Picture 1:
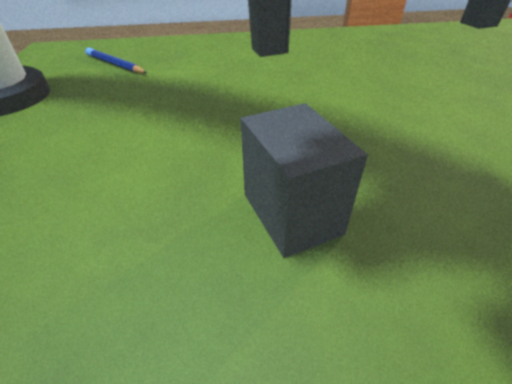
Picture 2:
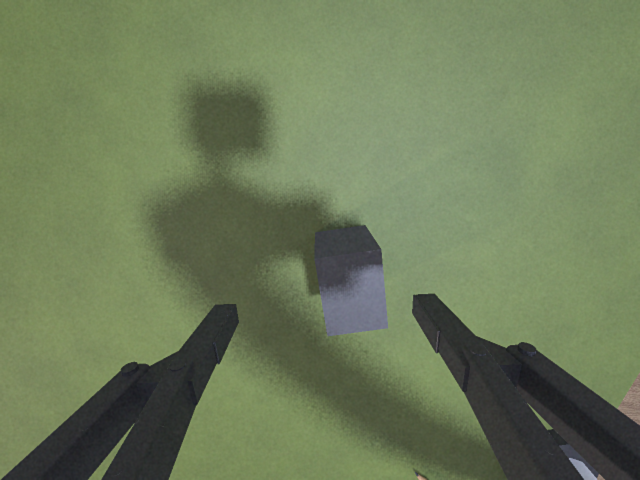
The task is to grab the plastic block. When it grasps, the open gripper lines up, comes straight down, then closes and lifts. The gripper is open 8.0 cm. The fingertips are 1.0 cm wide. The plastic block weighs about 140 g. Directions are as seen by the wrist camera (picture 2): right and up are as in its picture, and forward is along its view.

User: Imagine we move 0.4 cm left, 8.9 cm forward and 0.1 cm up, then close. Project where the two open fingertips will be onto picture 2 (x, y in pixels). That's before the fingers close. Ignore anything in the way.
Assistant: (267, 280) and (369, 275)

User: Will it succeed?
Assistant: No

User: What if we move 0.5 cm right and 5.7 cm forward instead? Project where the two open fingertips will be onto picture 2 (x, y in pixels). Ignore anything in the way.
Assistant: (270, 289) and (390, 283)

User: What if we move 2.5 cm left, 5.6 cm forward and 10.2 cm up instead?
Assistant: (225, 136) and (346, 130)

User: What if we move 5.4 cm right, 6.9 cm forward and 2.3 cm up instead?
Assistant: (343, 254) and (455, 248)

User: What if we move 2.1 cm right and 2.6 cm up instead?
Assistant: (284, 256) and (459, 247)
